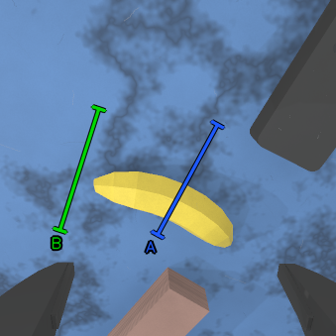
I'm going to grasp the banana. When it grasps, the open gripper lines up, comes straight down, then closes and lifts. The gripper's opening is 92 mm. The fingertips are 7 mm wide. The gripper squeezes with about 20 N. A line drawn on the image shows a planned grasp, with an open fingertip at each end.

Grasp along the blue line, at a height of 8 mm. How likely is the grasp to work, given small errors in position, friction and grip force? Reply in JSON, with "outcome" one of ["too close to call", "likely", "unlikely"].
{"outcome": "likely"}
